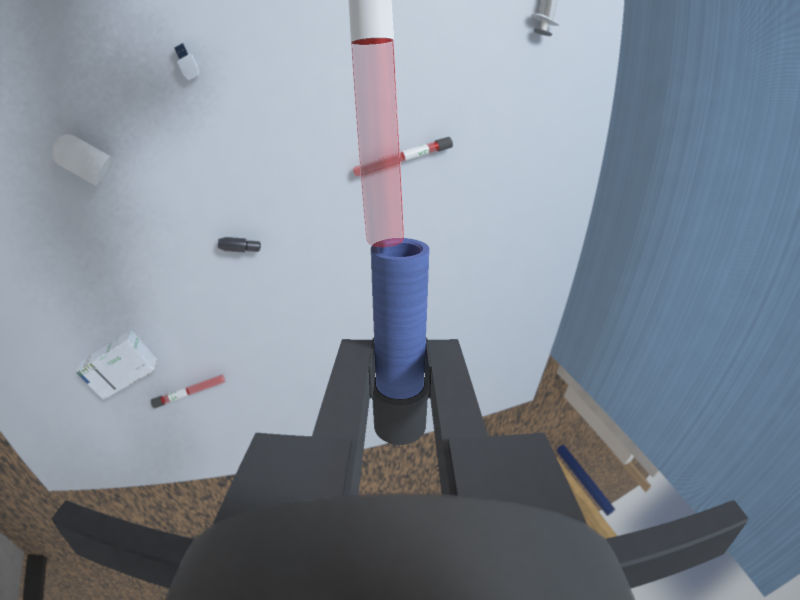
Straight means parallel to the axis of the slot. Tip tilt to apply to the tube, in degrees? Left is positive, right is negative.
+3°
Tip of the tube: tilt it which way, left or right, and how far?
3° to the left
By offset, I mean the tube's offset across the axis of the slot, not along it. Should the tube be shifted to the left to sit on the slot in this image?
No
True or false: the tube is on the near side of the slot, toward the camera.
True
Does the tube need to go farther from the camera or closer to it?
Farther from the camera, by 1 mm.
